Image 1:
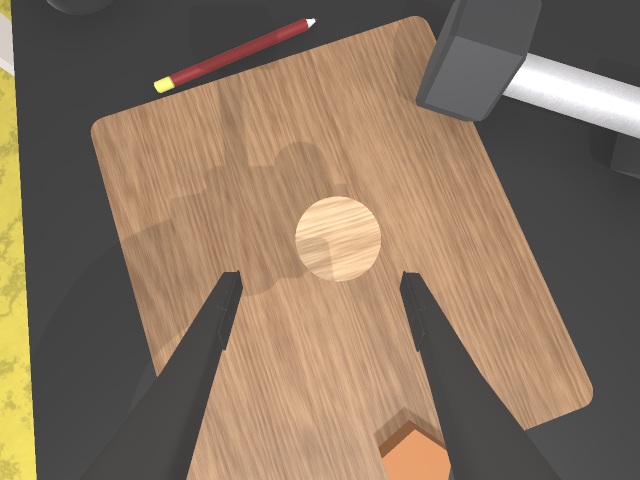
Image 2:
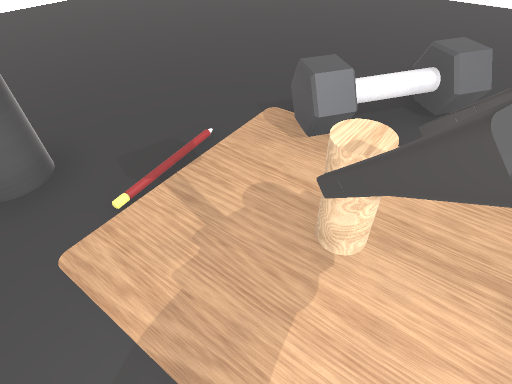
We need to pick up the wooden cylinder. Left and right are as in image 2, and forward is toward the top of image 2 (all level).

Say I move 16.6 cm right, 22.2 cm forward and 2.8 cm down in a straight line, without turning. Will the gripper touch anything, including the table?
Yes
